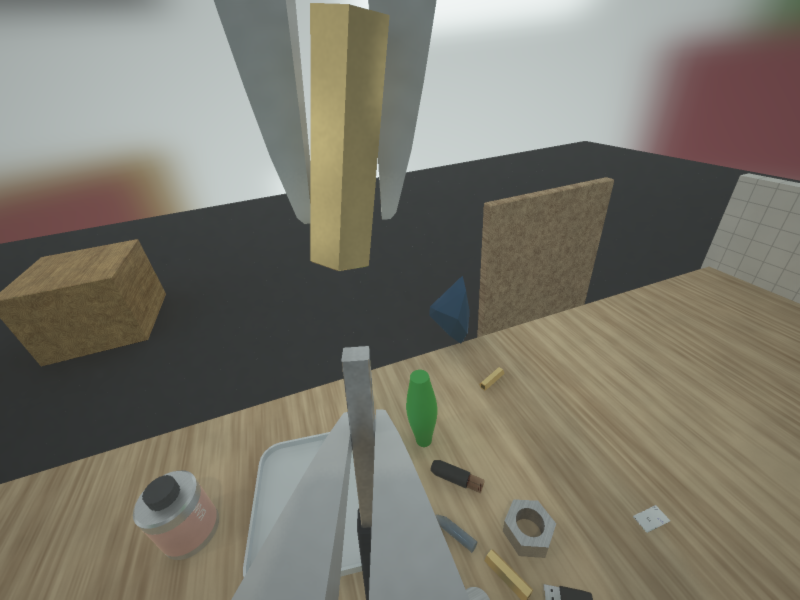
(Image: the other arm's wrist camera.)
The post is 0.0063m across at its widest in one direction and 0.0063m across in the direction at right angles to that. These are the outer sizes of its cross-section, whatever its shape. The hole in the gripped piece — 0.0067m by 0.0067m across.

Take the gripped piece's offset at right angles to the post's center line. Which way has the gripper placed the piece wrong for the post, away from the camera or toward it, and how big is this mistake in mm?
Toward the camera, 4 mm.
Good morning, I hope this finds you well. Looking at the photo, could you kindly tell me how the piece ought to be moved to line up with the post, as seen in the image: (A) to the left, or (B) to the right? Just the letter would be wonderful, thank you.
B
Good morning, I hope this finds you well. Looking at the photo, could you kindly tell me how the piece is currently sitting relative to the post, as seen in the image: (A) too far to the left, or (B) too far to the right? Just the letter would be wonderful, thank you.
A
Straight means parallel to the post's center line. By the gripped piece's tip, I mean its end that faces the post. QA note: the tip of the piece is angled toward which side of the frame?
Left
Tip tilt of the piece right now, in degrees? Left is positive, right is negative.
+7.9°
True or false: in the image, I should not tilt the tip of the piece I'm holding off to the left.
True
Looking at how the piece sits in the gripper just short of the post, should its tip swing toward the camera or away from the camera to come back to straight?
Its tip should swing 8.0° toward the camera.
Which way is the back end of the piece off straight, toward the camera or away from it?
Toward the camera, by 8.0°.
